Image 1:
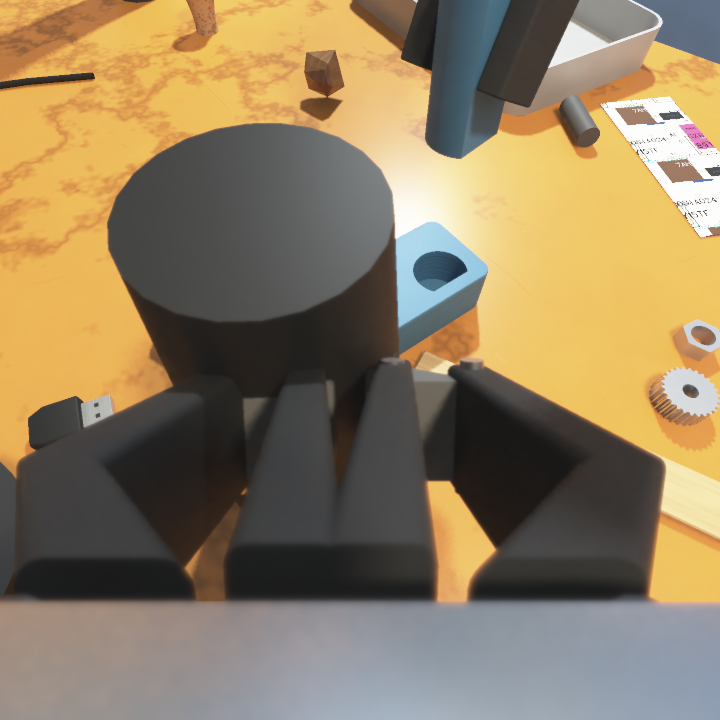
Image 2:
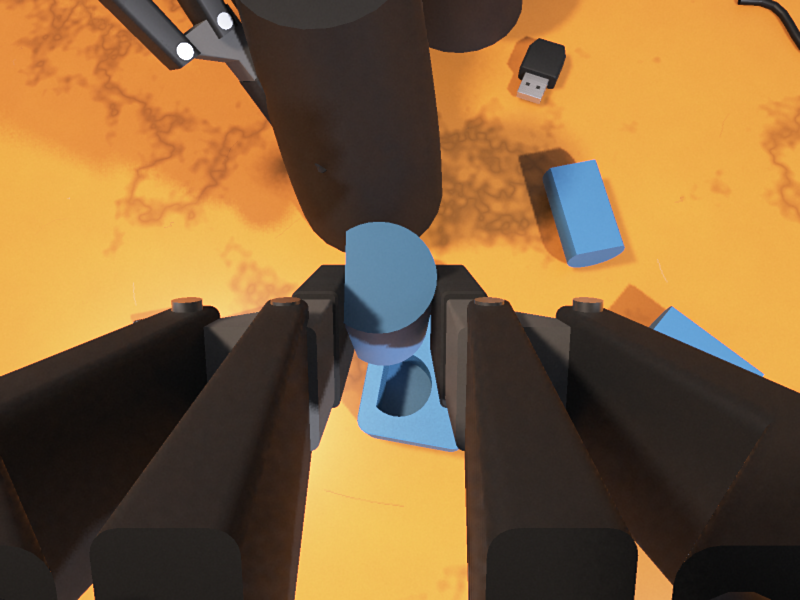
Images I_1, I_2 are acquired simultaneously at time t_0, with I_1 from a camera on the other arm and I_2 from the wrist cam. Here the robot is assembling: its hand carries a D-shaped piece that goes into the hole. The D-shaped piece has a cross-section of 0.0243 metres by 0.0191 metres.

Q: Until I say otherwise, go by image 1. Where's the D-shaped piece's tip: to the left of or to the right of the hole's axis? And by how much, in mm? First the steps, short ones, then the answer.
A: Lower end at x=462, y=137, hole at x=440, y=271
Gap along the axis ≈ 69.7 mm
Pushed straight in, it lands at x=432, y=279
Its miss has a component of 6.0 px left
Scale that way ≈ 2.2 px/mm
Offset = 6.0 / 2.2 = 2.7 mm
Answer: Left, 2.7 mm
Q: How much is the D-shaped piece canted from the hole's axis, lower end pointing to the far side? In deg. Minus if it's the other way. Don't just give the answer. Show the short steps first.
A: If it were straight, the D-shaped piece would be seen about 57° from end-on
It's seen about 60° from end-on
Its top leans 60 - 57 = 3° to the far side, so its lower end points to the near side
Answer: -3
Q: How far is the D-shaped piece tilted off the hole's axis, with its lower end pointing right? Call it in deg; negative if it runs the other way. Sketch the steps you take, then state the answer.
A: Lower end at x=462, y=137
30 mm back along its center line: x=480, y=33
If it were straight, that would be at x=483, y=36
The difference has a component of 3.7 px left
At about 3.69 px/mm, that's 3.7 / 3.69 = 1.0 mm
Its top leans asin(1.0 / 30) = 2° that way, so its lower end points right
Answer: 2
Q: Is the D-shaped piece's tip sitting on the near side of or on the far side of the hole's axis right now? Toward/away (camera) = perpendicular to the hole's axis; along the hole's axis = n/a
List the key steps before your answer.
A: Lower end at x=462, y=137, hole at x=440, y=271
Gap along the axis ≈ 69.7 mm
Pushed straight in, it lands at x=432, y=279
Its miss has a component of 9.1 px to the near side
Scale that way ≈ 1.66 px/mm
Offset = 9.1 / 1.66 = 5.5 mm
Answer: Near side
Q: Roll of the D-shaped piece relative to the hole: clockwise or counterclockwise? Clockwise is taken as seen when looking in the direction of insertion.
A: Counterclockwise
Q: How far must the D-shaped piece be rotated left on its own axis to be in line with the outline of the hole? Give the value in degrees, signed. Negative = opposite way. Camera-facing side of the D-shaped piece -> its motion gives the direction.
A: 10
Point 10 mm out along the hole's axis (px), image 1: x=443, y=255
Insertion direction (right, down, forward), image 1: [-0.01, 0.51, 0.86]
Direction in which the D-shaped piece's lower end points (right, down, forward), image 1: [0.01, 0.57, 0.82]
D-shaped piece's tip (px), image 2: x=383, y=322
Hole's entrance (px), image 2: x=399, y=383
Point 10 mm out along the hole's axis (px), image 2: x=397, y=379
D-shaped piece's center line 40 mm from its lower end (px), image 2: x=378, y=278
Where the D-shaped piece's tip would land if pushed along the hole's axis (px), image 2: x=398, y=368
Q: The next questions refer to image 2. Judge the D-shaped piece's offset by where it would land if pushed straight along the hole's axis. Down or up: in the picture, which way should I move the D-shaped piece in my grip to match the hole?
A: down
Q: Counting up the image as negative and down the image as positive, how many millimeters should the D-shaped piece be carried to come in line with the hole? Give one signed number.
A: +6.1 mm
